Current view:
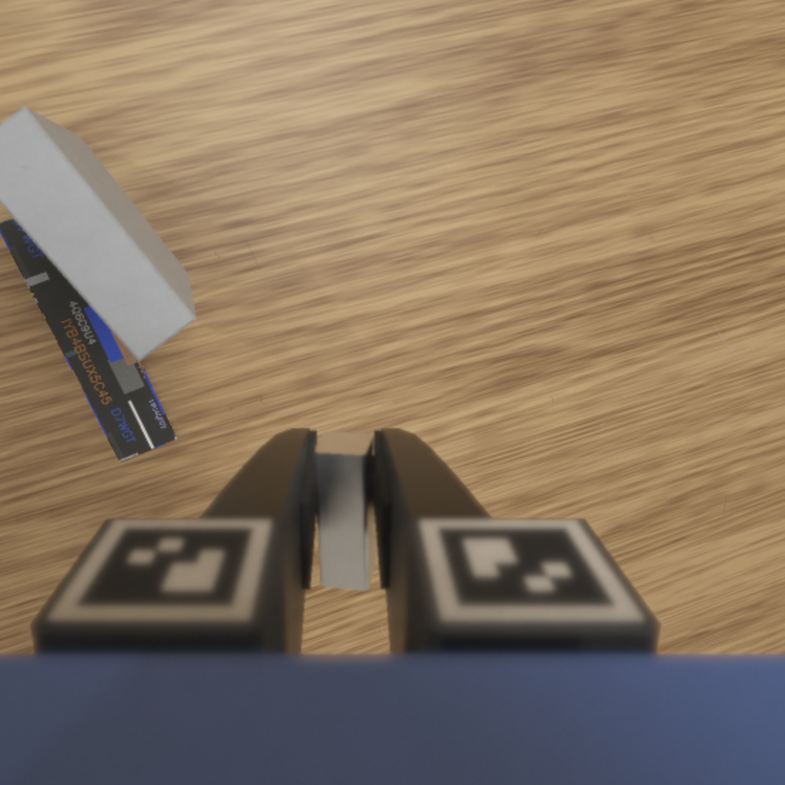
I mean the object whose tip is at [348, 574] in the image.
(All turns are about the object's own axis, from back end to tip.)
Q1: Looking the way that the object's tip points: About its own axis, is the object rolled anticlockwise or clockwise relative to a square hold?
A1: Clockwise

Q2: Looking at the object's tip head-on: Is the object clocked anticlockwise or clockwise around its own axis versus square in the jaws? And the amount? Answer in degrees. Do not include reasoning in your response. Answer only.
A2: Anticlockwise, 12 degrees

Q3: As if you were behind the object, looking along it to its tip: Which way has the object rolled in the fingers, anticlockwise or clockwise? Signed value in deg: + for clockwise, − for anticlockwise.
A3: +12

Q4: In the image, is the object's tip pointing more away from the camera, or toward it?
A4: Away

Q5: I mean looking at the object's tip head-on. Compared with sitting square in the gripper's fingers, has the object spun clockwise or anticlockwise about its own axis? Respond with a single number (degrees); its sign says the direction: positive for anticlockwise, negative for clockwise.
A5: +12
